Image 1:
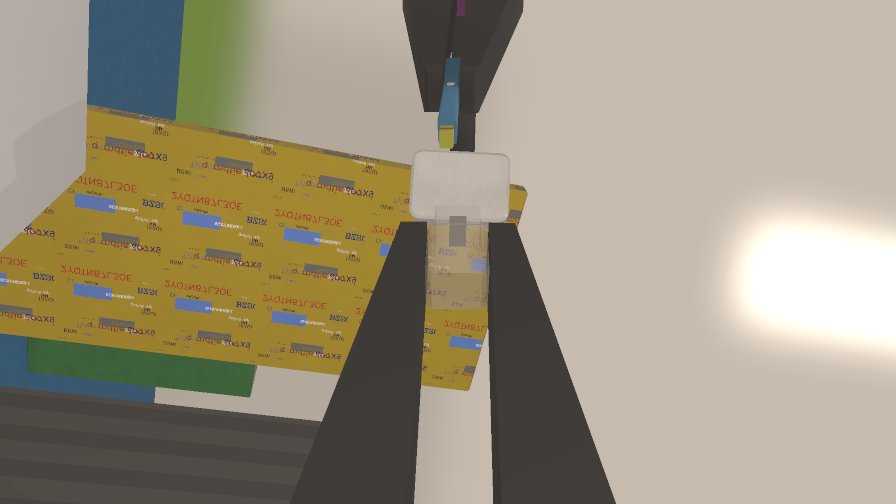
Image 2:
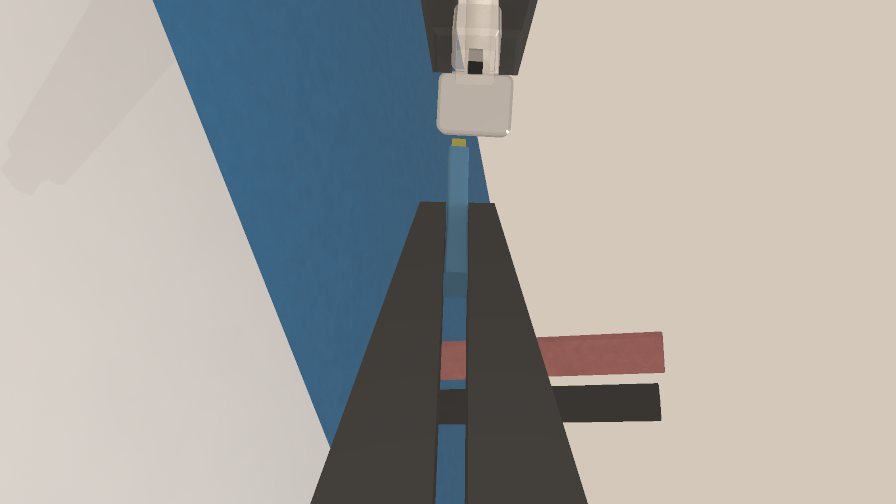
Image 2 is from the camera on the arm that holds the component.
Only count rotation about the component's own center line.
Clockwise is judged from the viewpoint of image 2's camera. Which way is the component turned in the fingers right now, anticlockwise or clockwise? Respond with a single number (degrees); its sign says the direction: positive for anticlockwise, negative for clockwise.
-3
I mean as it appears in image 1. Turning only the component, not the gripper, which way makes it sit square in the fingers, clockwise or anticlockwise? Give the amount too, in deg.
Clockwise, 3 degrees
